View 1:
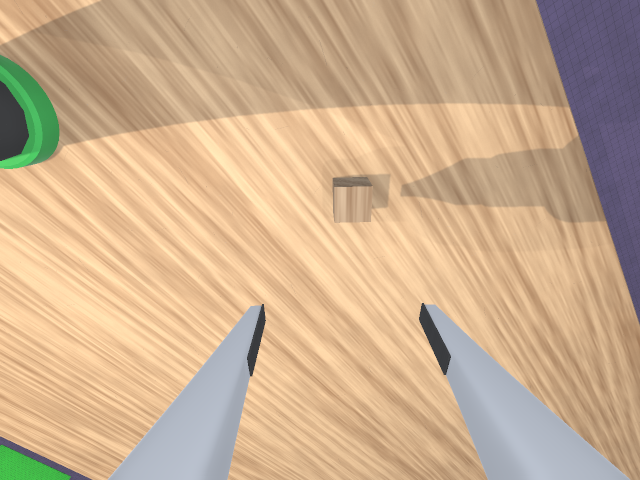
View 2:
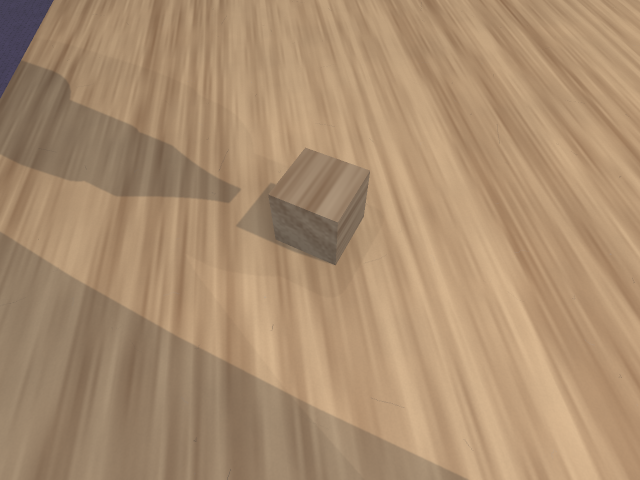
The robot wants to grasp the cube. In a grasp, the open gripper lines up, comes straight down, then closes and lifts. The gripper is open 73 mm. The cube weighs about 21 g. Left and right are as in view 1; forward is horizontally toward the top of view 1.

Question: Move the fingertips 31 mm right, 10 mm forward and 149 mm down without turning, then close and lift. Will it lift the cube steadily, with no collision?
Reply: Yes

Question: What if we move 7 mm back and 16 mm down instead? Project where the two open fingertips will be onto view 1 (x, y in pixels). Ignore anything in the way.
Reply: [271, 301] and [408, 300]

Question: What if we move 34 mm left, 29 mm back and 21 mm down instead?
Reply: [217, 326] and [342, 325]

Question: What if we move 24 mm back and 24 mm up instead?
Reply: [259, 393] and [429, 392]

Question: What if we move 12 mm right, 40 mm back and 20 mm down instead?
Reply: [296, 341] and [418, 341]

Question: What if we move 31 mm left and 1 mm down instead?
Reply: [198, 311] and [353, 310]

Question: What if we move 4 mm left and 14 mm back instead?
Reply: [258, 334] and [406, 333]

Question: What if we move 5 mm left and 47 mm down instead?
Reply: [269, 261] and [387, 260]

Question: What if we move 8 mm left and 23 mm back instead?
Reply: [252, 348] and [397, 346]
